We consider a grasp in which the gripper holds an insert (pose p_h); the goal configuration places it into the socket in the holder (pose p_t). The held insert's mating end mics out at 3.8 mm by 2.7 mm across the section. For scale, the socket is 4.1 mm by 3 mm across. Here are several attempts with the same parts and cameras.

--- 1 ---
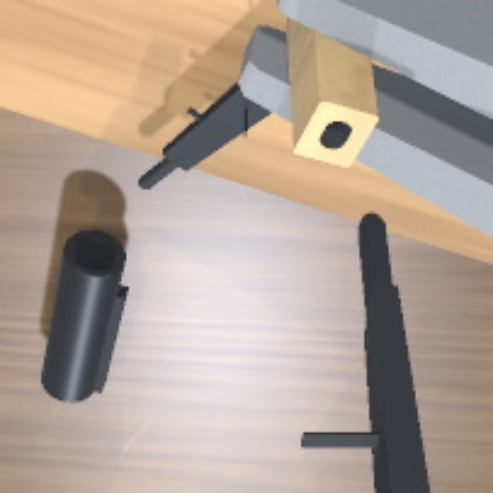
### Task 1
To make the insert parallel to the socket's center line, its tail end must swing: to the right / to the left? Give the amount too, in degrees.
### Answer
0°
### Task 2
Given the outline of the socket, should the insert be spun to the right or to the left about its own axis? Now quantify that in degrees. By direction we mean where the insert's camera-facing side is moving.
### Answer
20° right
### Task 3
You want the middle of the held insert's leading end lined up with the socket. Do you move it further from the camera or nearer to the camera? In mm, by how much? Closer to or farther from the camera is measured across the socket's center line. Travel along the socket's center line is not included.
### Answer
1.6 mm nearer
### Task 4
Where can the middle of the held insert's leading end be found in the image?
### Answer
(370,221)
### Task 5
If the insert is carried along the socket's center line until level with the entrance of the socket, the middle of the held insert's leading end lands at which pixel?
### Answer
(362,143)

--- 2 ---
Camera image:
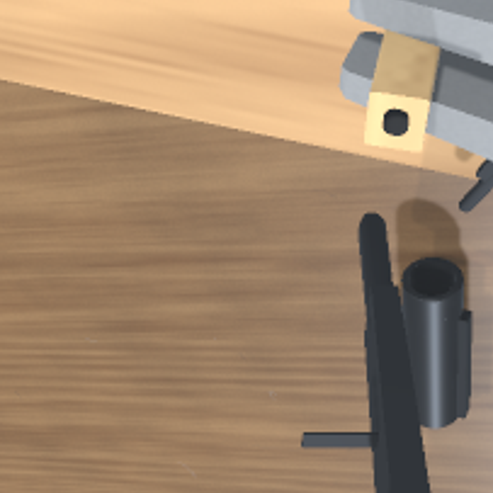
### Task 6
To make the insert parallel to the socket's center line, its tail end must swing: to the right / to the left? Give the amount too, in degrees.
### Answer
13° left
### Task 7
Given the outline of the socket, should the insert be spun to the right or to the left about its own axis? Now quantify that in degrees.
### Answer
0°
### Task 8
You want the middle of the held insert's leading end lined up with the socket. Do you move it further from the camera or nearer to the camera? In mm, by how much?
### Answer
3.6 mm further
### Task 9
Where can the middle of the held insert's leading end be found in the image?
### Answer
(370,221)
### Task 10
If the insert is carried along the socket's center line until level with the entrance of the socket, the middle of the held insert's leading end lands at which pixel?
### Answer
(398,97)

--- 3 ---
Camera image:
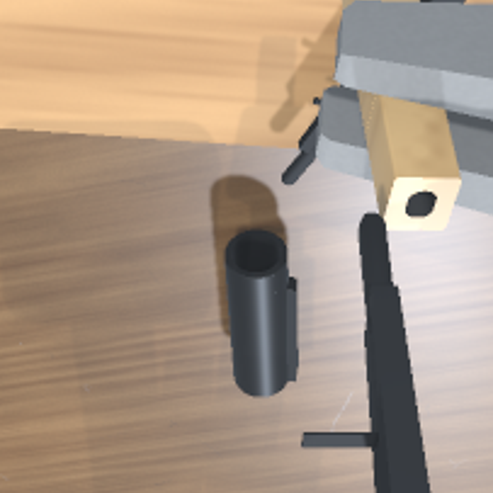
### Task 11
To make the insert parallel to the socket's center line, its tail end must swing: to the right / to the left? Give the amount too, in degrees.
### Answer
2° right
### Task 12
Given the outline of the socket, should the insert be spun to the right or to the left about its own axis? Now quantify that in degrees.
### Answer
5° right
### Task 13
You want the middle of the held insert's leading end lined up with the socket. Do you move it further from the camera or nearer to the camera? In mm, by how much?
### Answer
0.8 mm nearer
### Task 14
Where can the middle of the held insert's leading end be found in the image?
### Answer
(370,221)
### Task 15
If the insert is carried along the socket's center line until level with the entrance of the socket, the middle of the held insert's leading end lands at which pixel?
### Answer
(370,219)

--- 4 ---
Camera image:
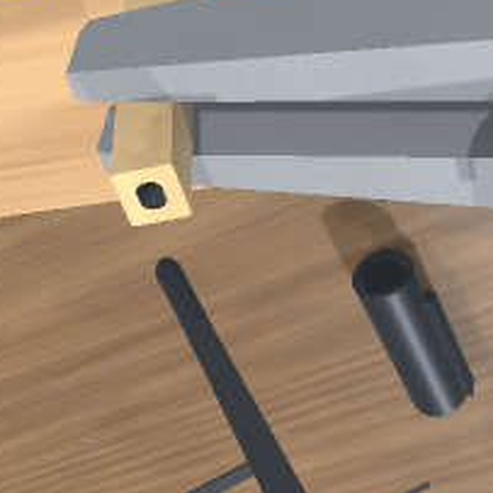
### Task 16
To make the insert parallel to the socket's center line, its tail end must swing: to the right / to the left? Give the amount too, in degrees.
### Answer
21° left
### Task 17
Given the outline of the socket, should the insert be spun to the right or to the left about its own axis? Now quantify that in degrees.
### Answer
2° right
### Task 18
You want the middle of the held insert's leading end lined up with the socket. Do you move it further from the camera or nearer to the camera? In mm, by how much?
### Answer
1.9 mm nearer
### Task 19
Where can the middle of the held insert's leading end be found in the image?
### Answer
(165,266)
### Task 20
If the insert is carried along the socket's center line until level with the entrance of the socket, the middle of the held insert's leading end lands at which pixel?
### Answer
(167,209)

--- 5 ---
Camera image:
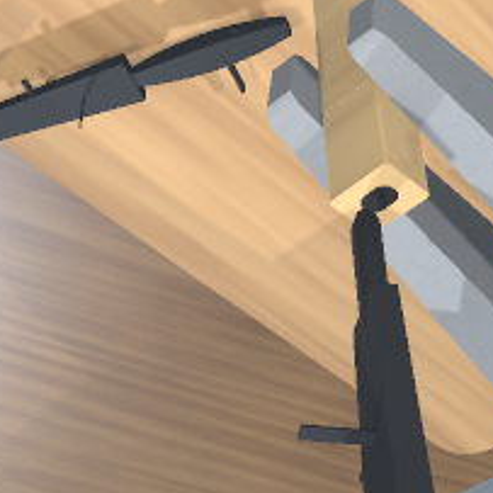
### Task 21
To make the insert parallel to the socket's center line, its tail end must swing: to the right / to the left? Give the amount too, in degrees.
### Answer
0°
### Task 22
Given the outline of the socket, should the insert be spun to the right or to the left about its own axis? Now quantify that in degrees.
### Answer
34° right
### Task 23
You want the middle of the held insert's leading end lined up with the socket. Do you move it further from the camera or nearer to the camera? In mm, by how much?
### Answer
1.4 mm nearer
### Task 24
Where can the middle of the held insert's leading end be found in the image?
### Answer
(364,217)
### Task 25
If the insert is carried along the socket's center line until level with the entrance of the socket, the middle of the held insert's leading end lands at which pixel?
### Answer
(363,211)

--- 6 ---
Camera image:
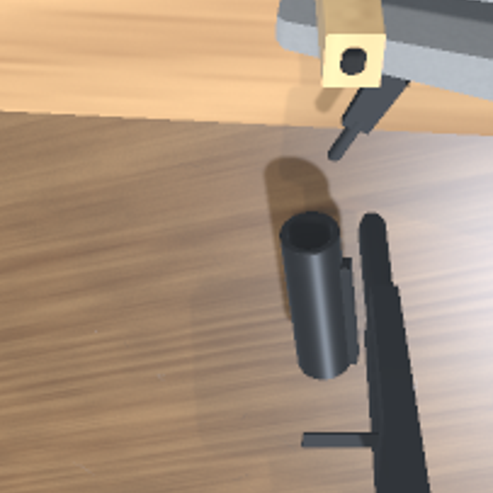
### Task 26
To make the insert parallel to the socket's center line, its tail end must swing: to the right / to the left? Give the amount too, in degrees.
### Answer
0°
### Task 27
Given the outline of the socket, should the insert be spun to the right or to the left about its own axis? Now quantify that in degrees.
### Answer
0°
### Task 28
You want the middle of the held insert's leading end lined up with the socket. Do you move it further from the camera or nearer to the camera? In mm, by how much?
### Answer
0.0 mm
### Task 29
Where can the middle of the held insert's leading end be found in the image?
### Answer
(370,221)
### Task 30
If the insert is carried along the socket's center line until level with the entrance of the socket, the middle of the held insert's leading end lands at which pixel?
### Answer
(353,61)

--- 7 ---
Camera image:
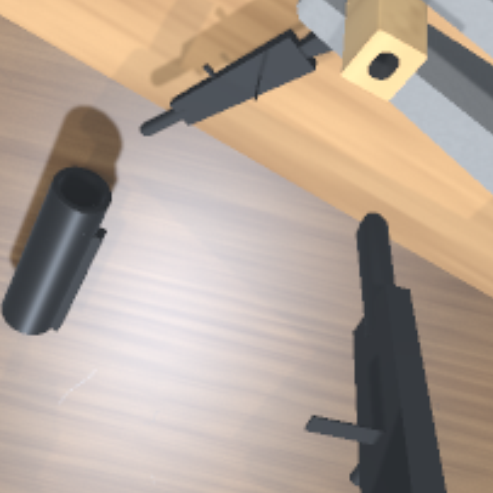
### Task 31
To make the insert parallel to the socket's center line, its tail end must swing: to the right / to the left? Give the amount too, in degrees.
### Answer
6° left
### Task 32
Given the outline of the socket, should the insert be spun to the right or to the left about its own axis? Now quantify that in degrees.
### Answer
10° right
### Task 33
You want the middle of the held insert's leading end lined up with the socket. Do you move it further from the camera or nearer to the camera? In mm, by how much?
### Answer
1.0 mm nearer
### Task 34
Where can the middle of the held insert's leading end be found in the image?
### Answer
(370,221)
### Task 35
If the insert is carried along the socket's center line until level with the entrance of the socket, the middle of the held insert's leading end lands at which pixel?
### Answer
(377,73)
